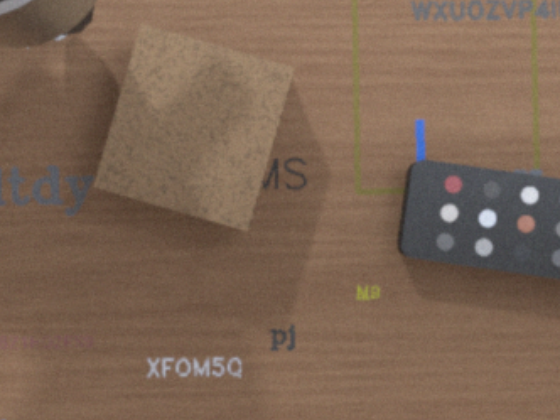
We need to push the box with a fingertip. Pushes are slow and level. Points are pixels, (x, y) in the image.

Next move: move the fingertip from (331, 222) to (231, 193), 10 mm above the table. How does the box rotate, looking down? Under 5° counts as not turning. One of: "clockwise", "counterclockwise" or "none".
clockwise
